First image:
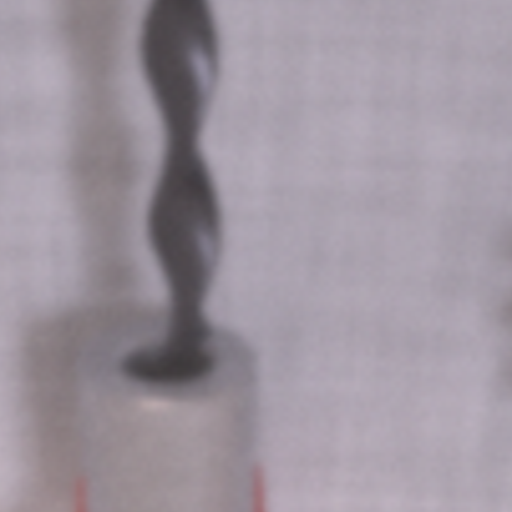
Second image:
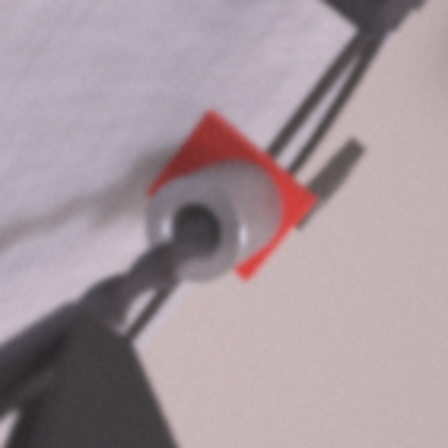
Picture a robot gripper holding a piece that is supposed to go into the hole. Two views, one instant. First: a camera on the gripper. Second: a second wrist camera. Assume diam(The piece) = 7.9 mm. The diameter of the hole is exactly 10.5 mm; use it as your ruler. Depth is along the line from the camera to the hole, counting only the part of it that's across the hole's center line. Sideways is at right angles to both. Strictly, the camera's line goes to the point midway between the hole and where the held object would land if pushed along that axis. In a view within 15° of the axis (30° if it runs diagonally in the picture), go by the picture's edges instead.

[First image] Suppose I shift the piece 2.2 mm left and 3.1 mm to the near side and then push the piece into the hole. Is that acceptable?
No. That move goes the wrong way. Move the piece 2.2 mm left and 3.1 mm to the far side. Then slide it straight in.

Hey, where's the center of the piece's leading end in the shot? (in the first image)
(187, 342)

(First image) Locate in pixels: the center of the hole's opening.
(167, 357)

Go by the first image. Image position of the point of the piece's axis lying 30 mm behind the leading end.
(180, 87)

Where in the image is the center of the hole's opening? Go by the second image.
(192, 231)

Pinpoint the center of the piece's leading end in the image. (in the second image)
(205, 237)

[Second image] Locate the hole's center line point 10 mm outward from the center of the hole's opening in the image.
(172, 242)

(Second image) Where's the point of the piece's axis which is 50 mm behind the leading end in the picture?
(85, 322)

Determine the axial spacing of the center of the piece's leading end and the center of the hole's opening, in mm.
3.6 mm

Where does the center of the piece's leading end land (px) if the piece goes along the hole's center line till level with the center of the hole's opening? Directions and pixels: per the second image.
(211, 233)

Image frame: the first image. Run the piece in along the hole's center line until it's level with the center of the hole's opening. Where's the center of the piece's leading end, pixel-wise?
(187, 370)
